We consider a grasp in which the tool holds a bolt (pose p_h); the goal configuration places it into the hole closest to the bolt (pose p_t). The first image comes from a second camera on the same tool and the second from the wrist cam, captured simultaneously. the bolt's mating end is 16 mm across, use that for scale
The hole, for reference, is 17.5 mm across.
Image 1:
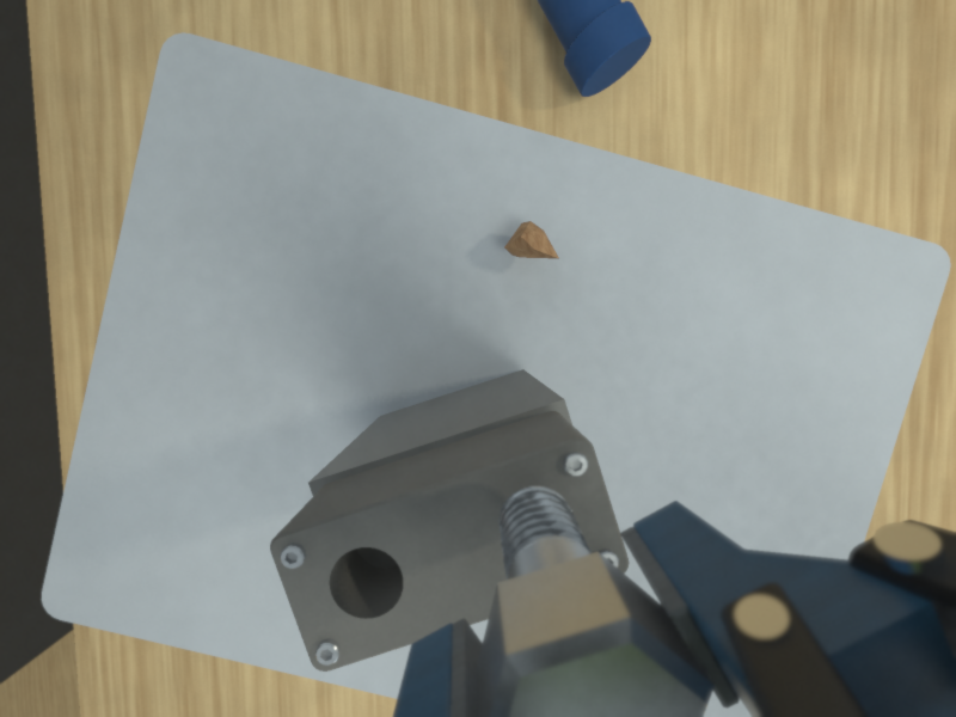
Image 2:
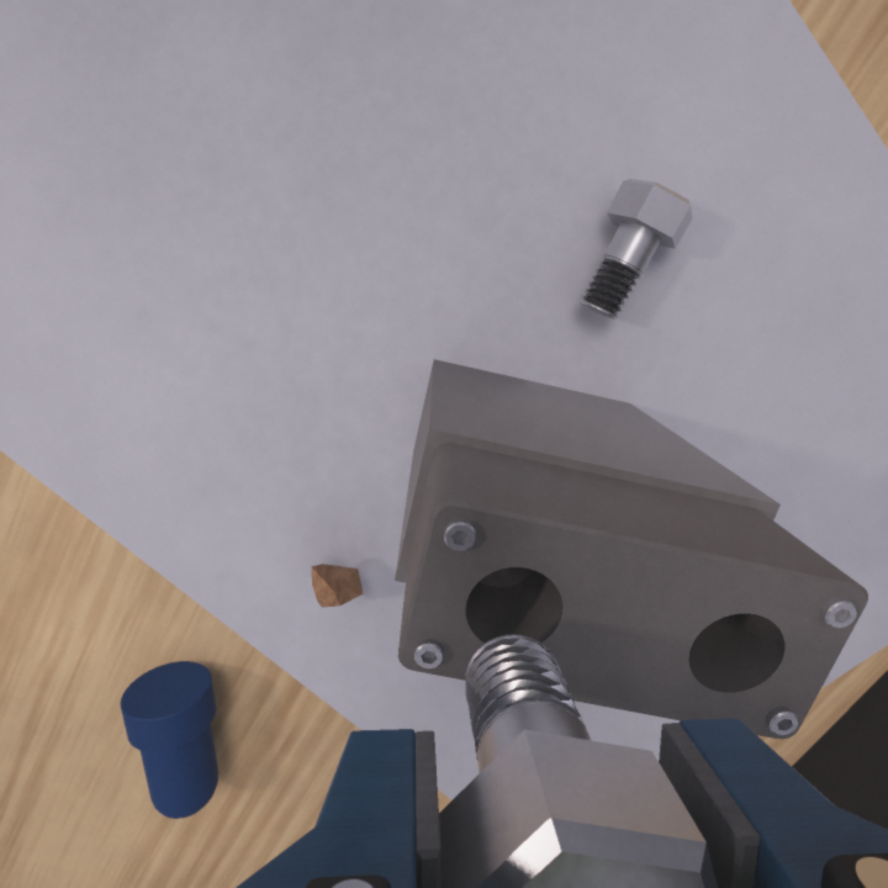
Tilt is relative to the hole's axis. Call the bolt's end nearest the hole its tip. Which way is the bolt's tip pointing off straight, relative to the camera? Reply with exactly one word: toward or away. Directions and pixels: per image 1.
toward
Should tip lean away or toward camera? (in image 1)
away
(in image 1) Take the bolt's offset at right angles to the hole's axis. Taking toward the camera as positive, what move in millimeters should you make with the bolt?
-7 mm
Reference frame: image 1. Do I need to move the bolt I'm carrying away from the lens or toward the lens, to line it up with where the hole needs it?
I need to move it away from the lens.
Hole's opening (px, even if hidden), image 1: (537, 527)
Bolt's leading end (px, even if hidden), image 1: (534, 518)
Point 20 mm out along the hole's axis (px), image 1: (553, 576)
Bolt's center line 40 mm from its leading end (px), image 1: (590, 702)
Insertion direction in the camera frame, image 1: [-0.02, -0.06, 1.00]
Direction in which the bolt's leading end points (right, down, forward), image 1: [-0.04, -0.19, 0.98]
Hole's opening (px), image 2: (514, 610)
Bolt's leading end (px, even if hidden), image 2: (510, 674)
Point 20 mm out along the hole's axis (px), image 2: (532, 690)
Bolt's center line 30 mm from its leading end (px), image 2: (557, 829)
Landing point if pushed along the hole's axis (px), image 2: (504, 640)
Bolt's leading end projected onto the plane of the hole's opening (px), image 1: (529, 501)
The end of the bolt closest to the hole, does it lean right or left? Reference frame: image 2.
It leans left.
